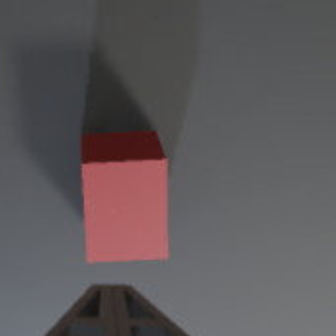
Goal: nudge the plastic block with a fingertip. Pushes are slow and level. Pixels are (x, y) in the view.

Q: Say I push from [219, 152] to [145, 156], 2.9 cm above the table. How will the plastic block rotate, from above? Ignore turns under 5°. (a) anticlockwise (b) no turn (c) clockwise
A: a
